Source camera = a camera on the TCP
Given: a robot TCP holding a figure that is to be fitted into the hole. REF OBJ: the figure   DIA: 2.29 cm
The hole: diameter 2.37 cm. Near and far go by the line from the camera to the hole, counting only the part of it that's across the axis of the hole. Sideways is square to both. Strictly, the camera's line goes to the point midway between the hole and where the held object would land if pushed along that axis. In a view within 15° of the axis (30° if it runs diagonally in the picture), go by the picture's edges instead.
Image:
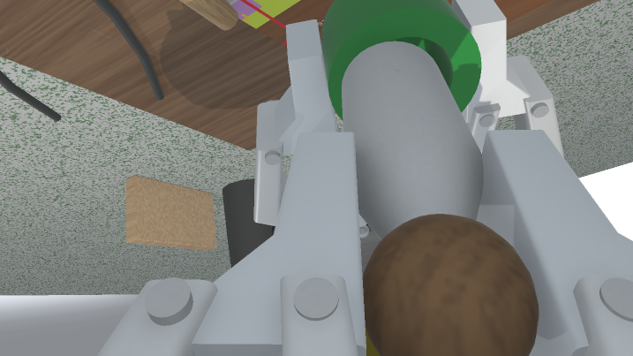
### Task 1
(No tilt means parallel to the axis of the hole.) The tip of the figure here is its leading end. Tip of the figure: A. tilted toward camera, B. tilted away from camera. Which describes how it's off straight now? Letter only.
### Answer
B

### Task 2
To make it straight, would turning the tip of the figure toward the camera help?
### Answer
Yes

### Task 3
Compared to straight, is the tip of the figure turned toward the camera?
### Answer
No

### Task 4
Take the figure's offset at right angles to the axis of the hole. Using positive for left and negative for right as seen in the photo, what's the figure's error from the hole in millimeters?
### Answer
+3.5 mm

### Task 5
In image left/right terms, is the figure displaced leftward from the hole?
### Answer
Yes

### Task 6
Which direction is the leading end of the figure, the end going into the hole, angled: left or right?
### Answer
right

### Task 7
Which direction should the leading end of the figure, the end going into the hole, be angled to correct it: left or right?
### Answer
left

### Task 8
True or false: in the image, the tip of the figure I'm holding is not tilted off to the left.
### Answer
True

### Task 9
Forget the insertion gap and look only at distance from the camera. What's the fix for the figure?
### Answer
Move it away from the camera.

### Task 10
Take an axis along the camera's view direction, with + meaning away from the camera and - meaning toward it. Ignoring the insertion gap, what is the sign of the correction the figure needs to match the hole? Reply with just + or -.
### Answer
+

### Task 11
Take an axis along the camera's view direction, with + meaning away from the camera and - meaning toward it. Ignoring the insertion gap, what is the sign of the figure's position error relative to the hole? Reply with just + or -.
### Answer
-
